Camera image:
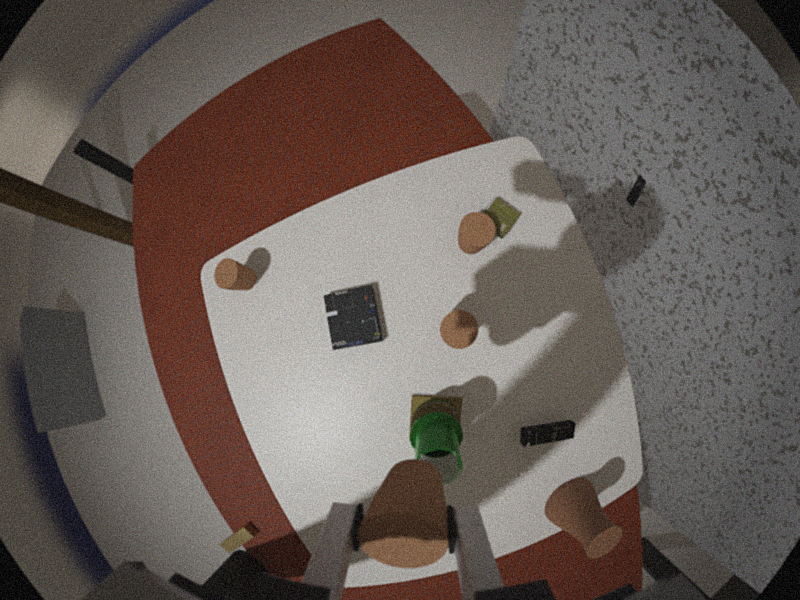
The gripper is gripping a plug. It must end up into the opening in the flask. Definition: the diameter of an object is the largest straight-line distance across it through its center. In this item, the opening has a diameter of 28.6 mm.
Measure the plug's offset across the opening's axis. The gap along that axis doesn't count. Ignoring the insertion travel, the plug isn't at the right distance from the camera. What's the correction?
Move it farther from the camera.
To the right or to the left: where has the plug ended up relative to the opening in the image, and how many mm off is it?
To the left, 12.5 mm
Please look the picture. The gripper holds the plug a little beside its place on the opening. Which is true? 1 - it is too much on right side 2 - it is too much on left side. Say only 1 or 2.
2
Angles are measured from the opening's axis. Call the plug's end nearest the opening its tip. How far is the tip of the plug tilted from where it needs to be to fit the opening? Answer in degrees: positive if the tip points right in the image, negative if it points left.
+3°
